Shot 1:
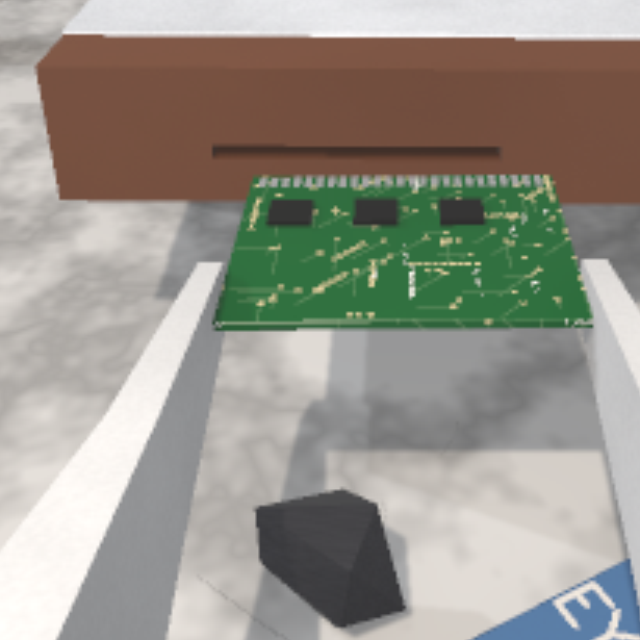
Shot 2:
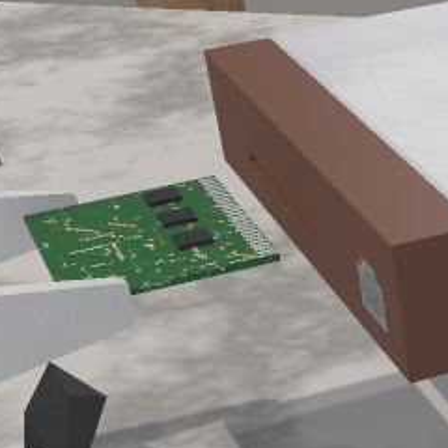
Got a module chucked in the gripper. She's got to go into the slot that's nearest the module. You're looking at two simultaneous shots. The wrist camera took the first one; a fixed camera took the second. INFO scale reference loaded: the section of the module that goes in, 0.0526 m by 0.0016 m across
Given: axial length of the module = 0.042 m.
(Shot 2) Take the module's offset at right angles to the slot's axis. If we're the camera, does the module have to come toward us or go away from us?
away from us
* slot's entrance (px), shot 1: (356, 153)
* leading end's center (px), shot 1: (401, 179)
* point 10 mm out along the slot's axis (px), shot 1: (354, 178)
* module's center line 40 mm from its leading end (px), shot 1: (403, 315)
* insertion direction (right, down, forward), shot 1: [0.00, -0.48, 0.88]
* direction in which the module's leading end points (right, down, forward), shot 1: [0.00, -0.48, 0.88]
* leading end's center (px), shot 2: (245, 215)
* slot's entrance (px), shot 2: (281, 193)
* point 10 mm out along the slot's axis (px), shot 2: (237, 203)
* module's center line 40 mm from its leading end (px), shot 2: (54, 258)
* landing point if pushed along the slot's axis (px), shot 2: (292, 205)
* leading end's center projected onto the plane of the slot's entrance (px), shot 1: (401, 152)
